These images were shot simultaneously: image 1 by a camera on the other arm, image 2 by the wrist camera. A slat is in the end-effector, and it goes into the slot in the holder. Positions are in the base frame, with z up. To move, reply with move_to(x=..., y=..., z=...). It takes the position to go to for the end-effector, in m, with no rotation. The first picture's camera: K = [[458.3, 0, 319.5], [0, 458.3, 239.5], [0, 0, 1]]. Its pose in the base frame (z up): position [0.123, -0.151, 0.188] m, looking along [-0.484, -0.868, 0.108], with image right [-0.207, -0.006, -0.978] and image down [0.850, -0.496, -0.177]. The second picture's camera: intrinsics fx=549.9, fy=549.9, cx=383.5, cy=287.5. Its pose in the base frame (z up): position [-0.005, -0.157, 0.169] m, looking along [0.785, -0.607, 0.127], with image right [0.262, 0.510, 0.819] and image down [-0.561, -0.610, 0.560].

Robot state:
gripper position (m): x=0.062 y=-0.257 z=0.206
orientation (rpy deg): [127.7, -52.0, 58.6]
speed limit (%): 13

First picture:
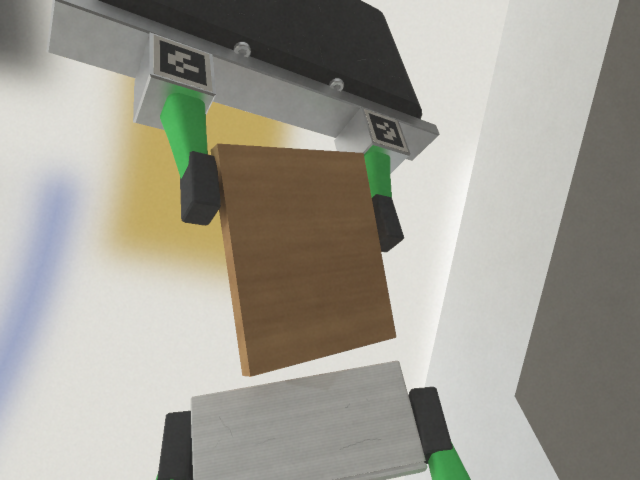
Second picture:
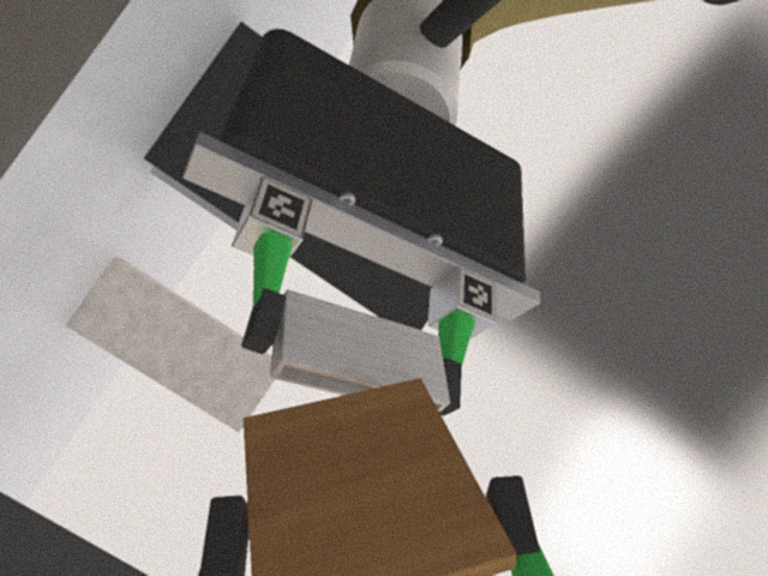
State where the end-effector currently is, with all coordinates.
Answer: x=0.062 y=-0.257 z=0.206
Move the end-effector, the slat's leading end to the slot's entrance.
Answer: move_to(x=0.071, y=-0.257, z=0.212)
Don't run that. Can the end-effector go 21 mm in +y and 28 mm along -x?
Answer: move_to(x=0.034, y=-0.236, z=0.206)
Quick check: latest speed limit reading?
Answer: 13%
